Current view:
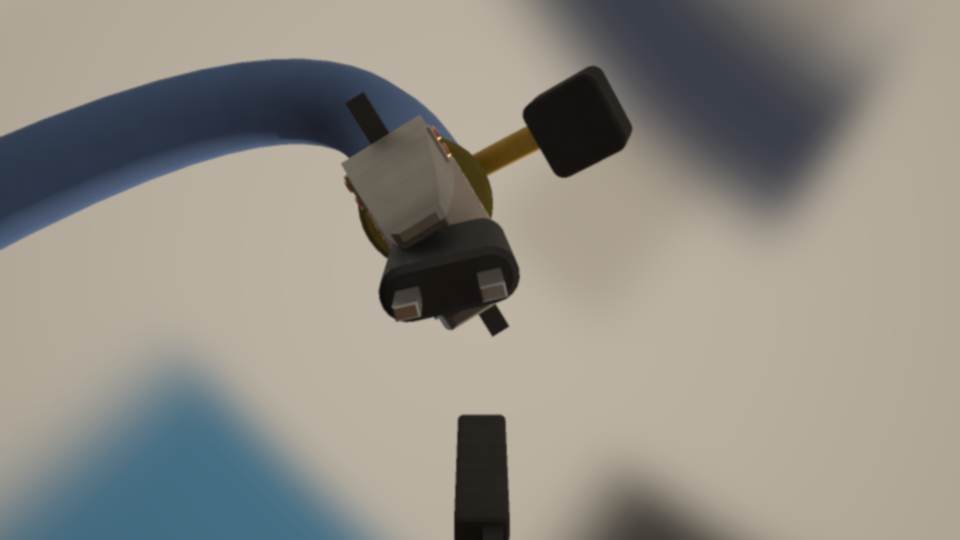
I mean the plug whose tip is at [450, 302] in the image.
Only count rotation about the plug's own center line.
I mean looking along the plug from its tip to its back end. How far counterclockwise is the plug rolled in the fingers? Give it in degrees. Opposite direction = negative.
-18

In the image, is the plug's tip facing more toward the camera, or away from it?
Toward

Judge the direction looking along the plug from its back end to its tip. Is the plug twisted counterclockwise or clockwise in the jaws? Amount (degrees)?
Counterclockwise, 18°

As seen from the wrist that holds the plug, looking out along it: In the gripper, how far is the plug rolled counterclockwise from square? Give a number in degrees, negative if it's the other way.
18
